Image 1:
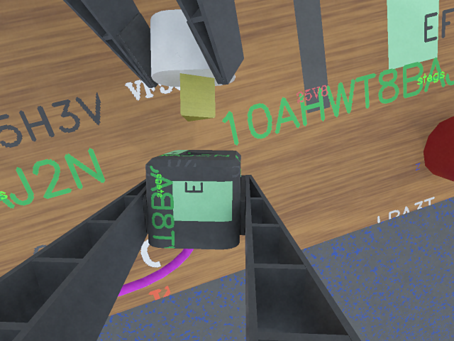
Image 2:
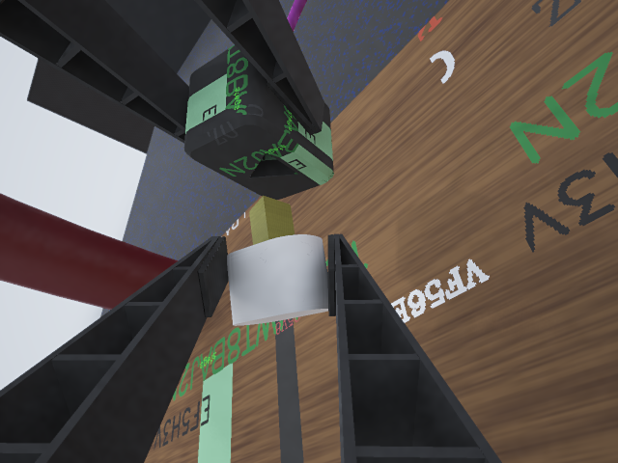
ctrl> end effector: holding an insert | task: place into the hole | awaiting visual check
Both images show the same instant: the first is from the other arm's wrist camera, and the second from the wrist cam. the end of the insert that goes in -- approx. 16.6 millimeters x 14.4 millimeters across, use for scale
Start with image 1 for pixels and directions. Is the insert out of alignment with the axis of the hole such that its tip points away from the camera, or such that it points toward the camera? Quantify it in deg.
9° toward
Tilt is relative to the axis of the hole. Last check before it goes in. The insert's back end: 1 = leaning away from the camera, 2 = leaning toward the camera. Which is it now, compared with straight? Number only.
1
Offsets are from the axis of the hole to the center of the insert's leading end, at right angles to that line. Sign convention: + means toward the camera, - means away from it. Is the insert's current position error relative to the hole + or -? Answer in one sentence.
The error is +.
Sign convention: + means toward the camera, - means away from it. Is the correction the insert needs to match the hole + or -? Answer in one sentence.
The correction is -.
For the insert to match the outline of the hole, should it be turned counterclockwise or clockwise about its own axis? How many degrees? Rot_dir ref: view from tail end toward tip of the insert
0°
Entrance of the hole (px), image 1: (196, 153)
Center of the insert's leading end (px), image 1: (194, 118)
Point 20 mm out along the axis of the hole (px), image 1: (195, 110)
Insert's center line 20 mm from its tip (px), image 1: (193, 74)
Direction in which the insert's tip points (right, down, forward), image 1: [0.02, 1.00, 0.01]
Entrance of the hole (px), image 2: (271, 168)
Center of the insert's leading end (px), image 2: (267, 203)
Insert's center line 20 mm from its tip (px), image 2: (274, 253)
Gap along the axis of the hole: 16.5 mm
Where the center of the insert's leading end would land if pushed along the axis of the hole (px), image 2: (267, 166)
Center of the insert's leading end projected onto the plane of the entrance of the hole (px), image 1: (195, 154)
